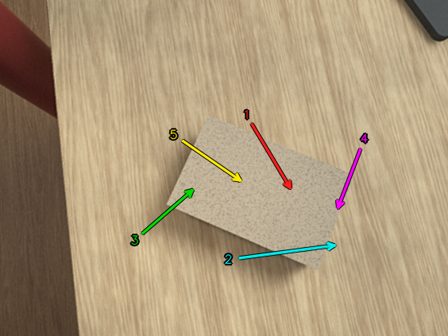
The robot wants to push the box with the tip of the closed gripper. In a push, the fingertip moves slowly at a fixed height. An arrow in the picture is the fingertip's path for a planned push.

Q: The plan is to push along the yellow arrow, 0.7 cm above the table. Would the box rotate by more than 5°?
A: No
